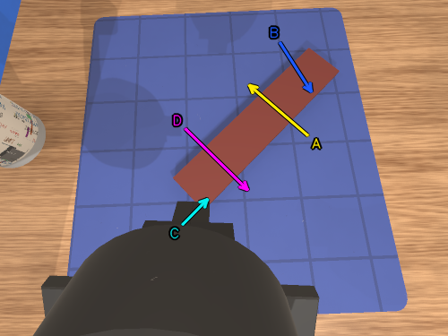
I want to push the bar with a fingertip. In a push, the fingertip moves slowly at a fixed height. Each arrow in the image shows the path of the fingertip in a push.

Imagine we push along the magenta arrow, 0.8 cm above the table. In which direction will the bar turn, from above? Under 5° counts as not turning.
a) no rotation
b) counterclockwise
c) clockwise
b
